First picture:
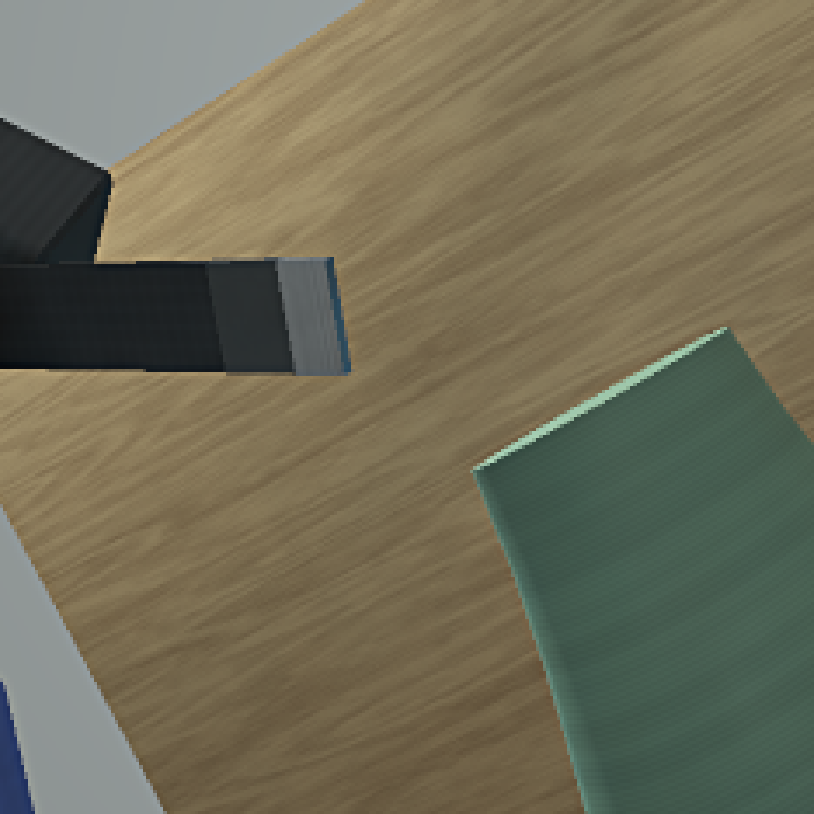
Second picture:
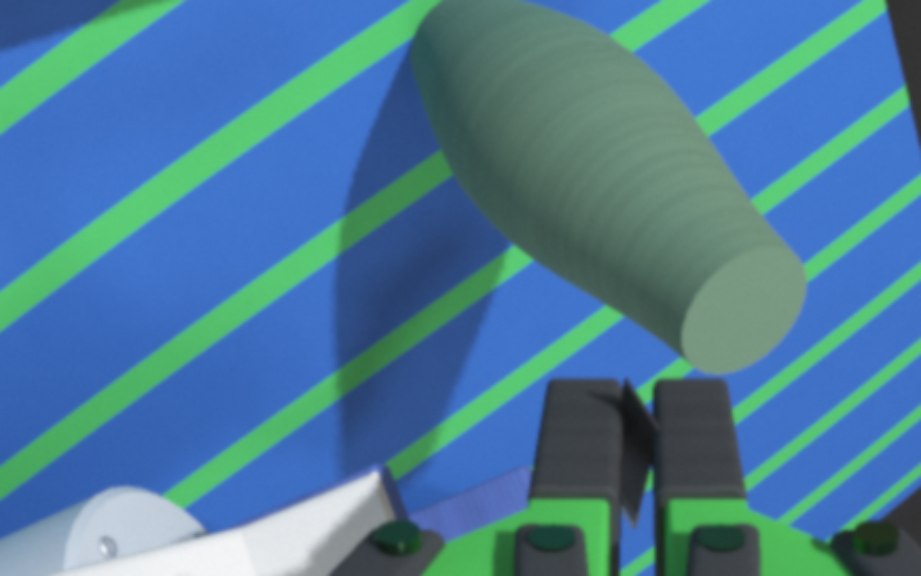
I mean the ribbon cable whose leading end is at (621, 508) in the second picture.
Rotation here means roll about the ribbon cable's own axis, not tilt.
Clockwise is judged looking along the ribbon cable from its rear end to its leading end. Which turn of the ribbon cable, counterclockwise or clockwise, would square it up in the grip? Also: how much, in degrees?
32° clockwise
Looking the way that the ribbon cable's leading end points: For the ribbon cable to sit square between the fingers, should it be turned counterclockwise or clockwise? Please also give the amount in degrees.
32° clockwise
